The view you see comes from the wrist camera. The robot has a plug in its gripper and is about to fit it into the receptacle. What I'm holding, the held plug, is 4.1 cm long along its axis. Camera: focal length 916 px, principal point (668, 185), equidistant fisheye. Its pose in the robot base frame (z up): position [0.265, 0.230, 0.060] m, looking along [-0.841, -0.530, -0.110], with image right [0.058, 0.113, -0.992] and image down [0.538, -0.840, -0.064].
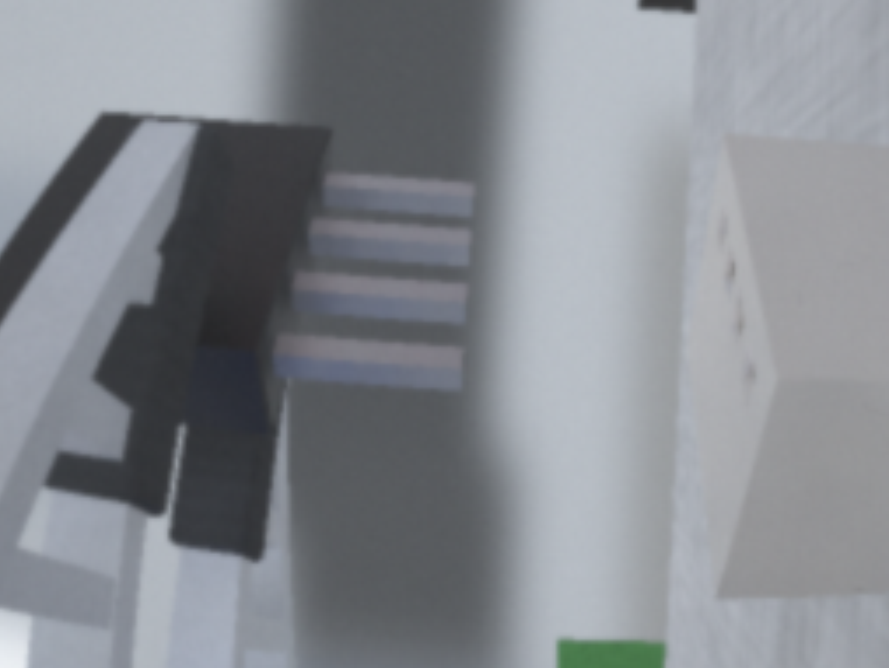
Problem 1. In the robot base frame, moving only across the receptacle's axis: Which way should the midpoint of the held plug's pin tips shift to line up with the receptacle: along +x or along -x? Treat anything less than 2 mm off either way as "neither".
-x
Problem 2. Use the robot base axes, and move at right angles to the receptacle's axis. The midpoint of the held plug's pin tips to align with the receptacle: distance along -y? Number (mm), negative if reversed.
8.9
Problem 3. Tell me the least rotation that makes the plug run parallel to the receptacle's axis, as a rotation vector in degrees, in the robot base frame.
[4, -4, 0]
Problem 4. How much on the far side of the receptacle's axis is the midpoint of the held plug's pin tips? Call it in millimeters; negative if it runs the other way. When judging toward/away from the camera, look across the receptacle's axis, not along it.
-13.5
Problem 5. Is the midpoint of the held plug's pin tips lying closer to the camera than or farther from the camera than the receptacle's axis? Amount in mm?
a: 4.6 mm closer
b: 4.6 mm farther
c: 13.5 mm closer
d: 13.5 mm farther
c
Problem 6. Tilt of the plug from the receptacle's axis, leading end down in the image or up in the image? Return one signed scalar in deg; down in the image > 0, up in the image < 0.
0.0
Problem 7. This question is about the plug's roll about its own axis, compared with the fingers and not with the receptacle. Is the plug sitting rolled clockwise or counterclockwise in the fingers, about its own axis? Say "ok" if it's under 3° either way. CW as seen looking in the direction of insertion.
Counterclockwise
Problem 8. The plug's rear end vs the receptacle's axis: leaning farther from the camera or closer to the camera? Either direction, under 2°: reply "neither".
Closer
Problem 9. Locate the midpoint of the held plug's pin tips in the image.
(467, 274)
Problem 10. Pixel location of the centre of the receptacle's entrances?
(734, 296)
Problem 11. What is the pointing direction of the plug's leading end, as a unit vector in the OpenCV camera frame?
[0.98, 0.07, 0.21]
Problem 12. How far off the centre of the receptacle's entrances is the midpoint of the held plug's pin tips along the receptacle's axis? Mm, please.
26.5 mm
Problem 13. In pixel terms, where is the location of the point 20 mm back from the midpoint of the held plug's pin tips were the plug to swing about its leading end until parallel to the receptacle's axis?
(254, 258)
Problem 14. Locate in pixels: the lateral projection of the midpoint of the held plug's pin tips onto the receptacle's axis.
(480, 281)
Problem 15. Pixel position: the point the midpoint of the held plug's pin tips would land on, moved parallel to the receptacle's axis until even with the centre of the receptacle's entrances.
(762, 291)
